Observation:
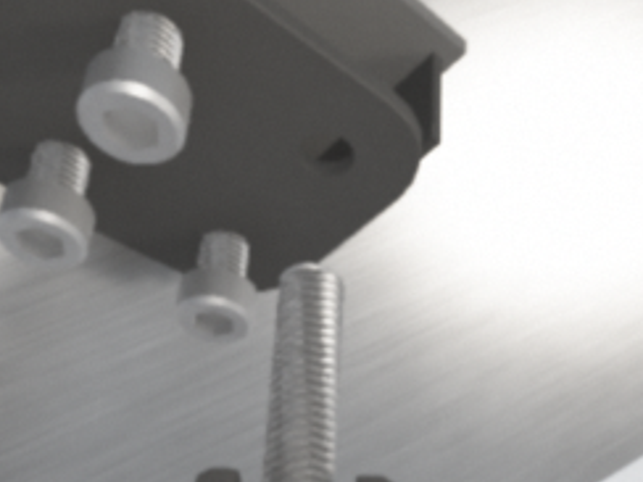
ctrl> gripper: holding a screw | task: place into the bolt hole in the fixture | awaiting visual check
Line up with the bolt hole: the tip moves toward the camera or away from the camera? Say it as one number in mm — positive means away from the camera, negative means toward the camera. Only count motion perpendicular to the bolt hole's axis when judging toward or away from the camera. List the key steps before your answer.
Tip at (311, 282), bolt hole at (326, 154)
Gap along the axis ≈ 43.4 mm
Pushed straight in, it lands at (326, 113)
Its miss has a component of 41.1 px toward the camera
Scale that way ≈ 3.66 px/mm
Offset = 41.1 / 3.66 = 11.2 mm
Final answer: 11.2
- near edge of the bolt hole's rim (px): (327, 132)
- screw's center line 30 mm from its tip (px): (301, 426)
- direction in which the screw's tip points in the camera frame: [0.01, -0.89, 0.45]
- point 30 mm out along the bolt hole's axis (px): (317, 264)
